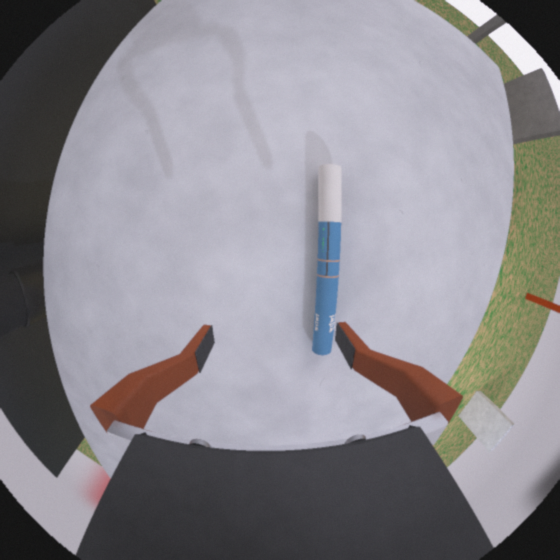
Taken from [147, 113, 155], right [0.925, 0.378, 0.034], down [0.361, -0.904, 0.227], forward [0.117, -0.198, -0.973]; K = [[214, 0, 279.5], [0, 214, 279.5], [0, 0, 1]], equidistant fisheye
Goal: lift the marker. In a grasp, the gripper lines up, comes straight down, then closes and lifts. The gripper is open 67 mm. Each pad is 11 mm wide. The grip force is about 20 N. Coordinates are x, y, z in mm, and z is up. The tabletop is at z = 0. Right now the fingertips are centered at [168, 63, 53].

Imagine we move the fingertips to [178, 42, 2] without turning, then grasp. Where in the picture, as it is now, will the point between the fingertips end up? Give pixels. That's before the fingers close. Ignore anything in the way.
[276, 331]

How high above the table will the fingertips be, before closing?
2 mm

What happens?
A finger hits the marker on the way in.

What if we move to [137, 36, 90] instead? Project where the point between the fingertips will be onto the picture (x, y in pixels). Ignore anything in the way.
[188, 396]

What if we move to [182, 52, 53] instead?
[292, 357]

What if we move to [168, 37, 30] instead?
[260, 350]

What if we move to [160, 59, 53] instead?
[259, 336]

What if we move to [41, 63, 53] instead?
[90, 253]

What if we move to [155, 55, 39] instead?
[249, 328]
